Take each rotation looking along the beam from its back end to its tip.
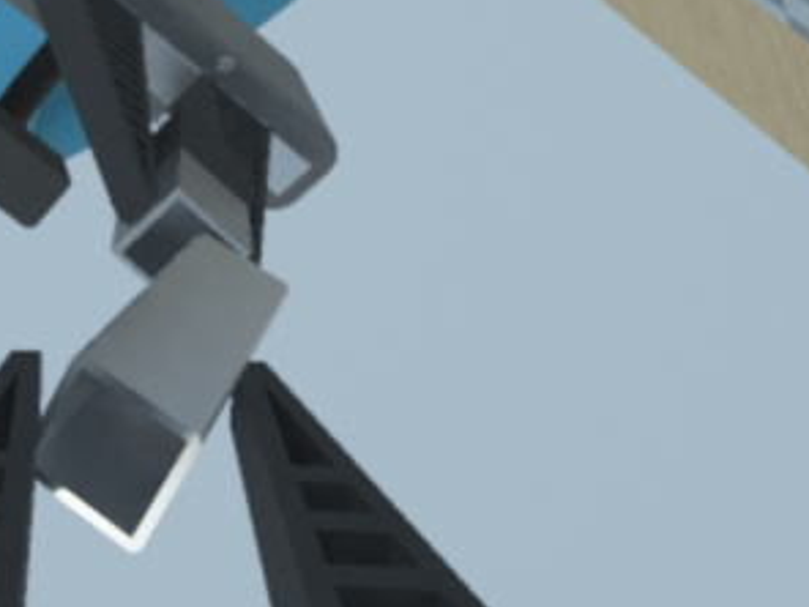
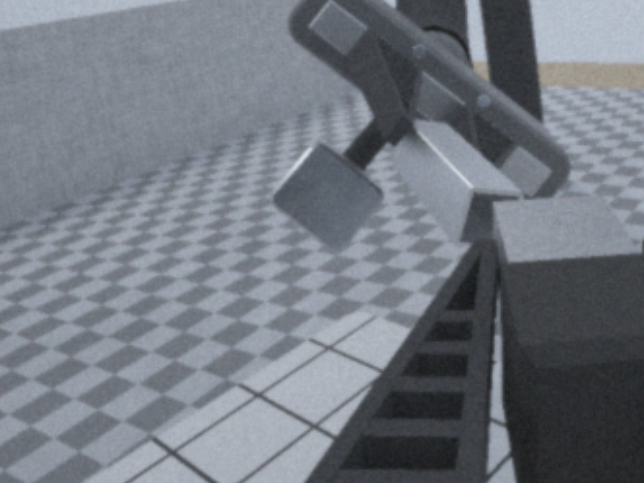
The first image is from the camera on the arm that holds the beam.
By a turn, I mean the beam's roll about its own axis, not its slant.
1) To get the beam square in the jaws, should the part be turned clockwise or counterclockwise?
Counterclockwise
